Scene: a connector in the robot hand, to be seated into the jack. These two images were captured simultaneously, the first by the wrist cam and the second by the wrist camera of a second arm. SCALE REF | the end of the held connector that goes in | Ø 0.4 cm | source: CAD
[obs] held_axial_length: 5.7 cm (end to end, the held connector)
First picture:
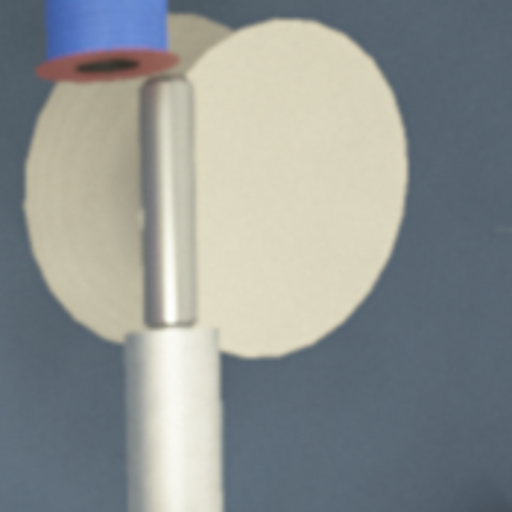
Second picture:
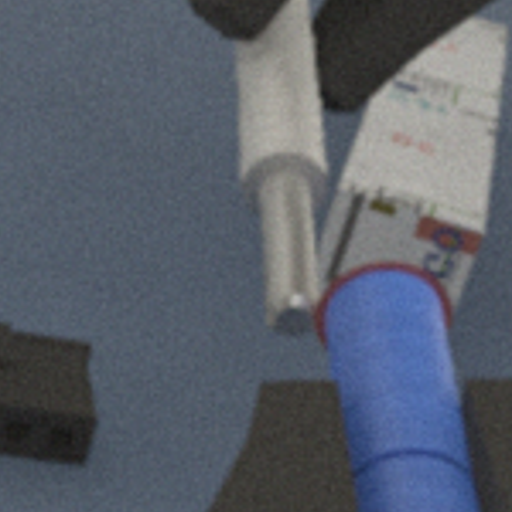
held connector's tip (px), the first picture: (165, 78)
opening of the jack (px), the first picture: (107, 66)
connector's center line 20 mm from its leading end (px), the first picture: (171, 358)
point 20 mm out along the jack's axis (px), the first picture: (115, 358)
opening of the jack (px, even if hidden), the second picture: (383, 317)
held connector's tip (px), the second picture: (293, 321)
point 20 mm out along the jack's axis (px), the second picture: (362, 171)
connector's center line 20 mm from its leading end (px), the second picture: (283, 175)
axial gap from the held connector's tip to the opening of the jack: 0.1 mm
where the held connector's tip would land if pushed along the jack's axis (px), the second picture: (293, 322)
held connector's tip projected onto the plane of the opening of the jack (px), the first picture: (165, 76)

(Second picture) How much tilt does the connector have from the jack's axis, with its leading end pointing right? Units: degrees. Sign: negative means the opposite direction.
0.0

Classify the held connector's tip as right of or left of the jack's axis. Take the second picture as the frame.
left

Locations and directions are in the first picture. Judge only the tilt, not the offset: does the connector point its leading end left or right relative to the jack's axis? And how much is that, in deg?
0.0°
